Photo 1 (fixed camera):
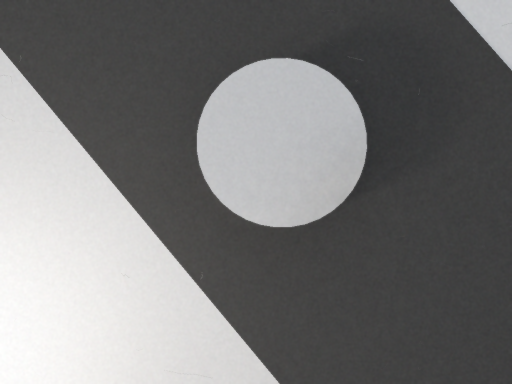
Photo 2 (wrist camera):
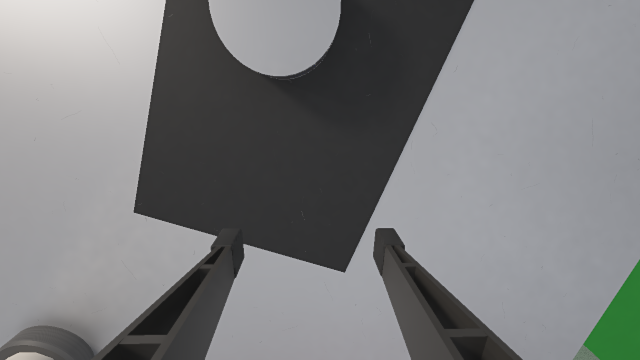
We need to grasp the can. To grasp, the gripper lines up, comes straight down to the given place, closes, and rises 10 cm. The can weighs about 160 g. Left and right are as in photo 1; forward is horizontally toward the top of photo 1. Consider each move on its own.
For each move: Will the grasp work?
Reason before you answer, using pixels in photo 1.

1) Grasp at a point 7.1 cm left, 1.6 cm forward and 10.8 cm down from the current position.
Open fingertips: (335, 248) and (392, 149)
Their height above the table: 1.0 cm
Way in: clear.
Between the pads: nothing. They close 0.5 cm to the side of it.
Answer: No.

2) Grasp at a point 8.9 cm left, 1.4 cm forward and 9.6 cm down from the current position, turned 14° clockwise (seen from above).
Open fingertips: (294, 244) and (379, 158)
Their height above the table: 2.2 cm
Way in: clear.
The fingers overlap it by 1.3 cm from their tips.
They meet a corner or a slope.
That's too steep for friction to hold.
Answer: No.
